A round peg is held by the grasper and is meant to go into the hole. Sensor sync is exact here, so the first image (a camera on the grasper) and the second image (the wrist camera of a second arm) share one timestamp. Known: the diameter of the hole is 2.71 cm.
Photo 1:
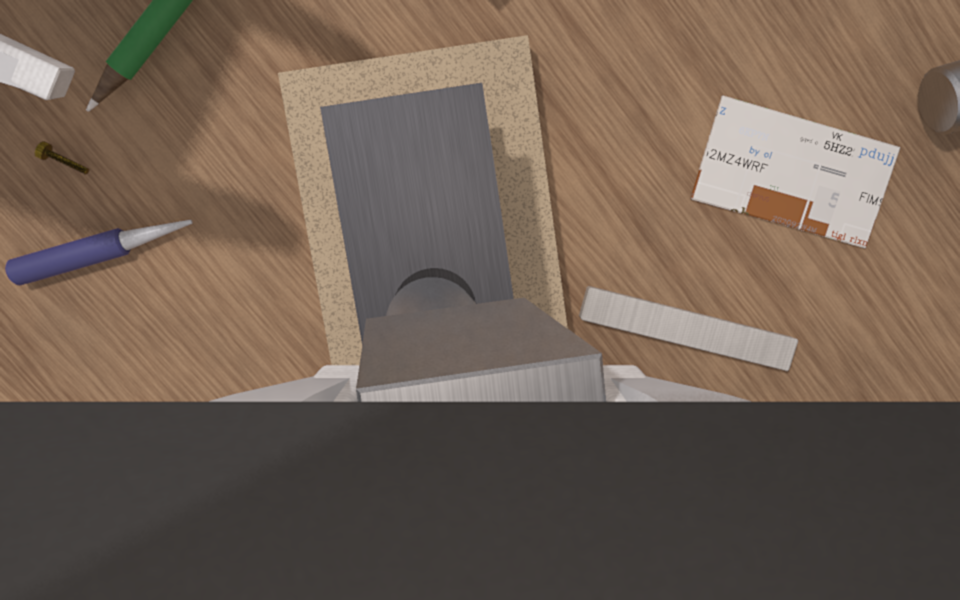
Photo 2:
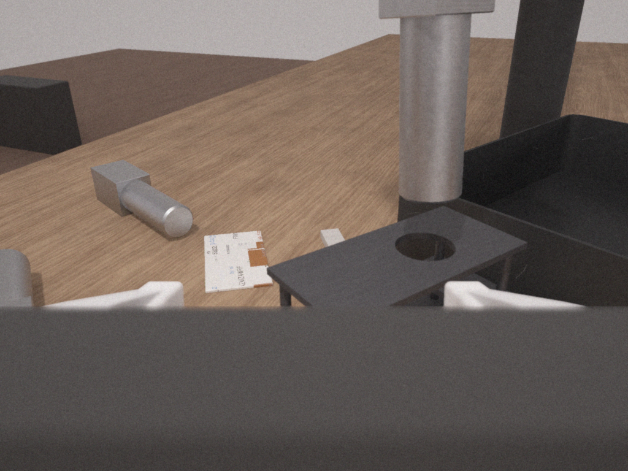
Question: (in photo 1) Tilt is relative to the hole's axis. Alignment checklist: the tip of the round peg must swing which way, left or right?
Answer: right
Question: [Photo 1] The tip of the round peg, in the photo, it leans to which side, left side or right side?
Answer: left
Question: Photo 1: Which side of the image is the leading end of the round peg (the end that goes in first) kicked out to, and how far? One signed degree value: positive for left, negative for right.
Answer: 6°
